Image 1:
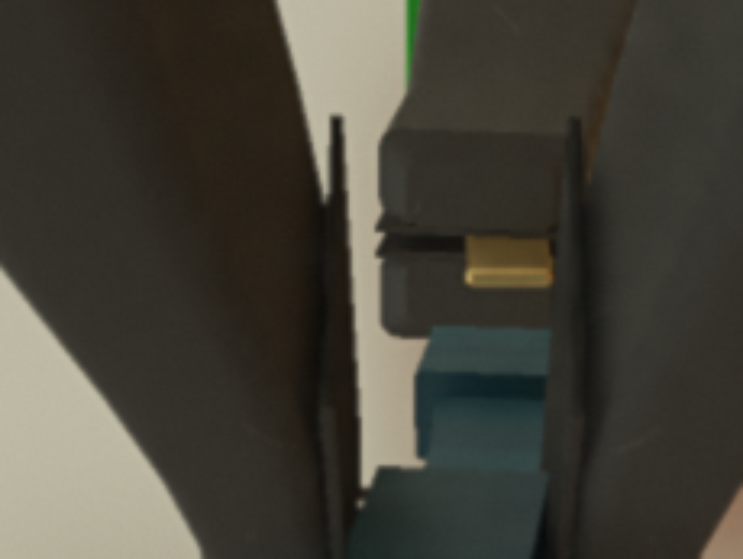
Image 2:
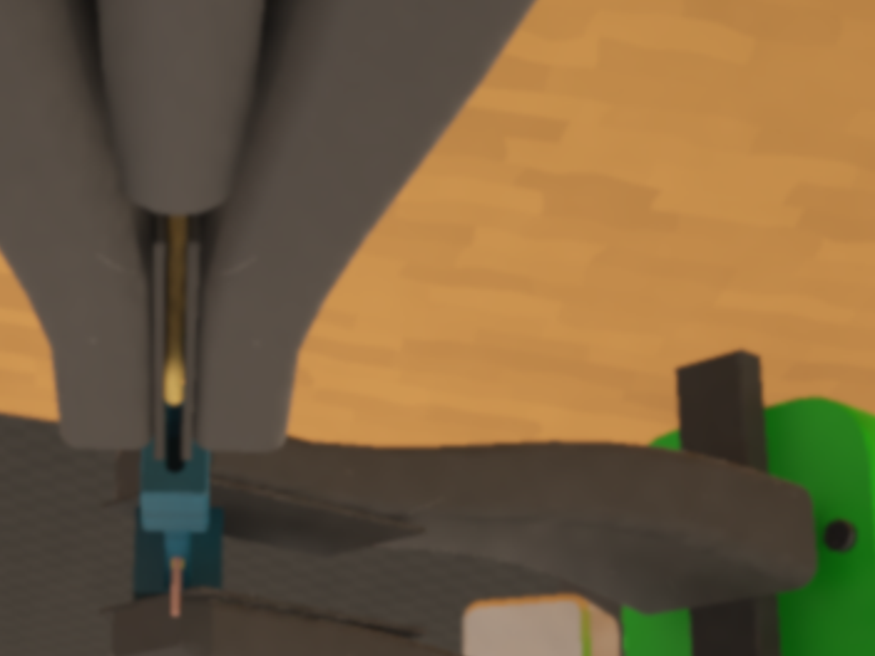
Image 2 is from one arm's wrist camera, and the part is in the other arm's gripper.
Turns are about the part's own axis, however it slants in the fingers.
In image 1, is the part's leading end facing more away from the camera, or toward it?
away
